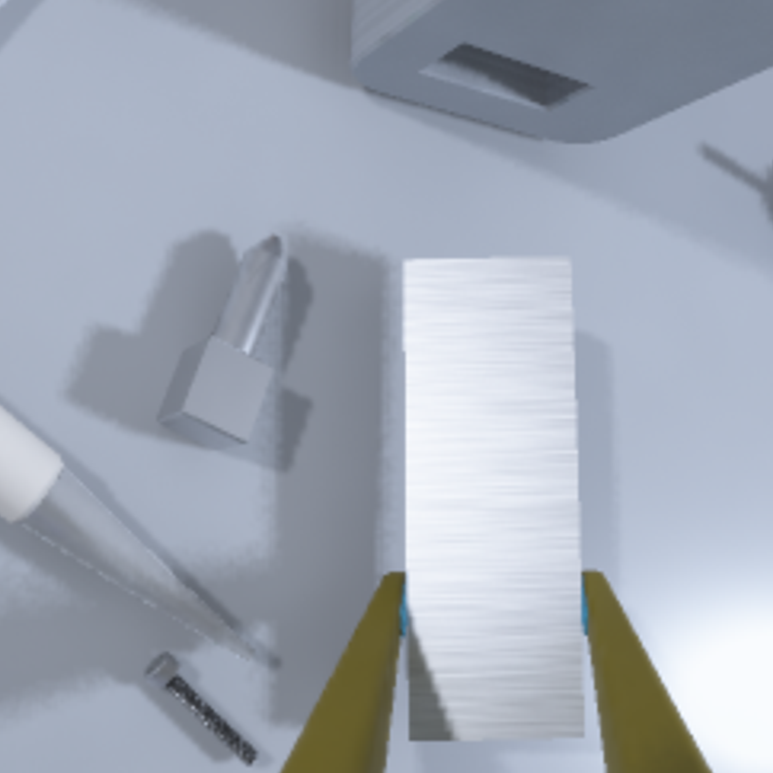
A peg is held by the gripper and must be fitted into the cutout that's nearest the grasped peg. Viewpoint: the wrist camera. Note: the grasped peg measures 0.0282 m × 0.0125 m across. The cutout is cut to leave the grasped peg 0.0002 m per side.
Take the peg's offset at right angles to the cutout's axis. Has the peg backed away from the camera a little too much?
Yes
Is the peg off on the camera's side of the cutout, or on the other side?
the other side
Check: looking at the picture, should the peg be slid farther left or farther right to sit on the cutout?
Farther right
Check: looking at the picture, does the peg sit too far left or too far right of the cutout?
Too far left
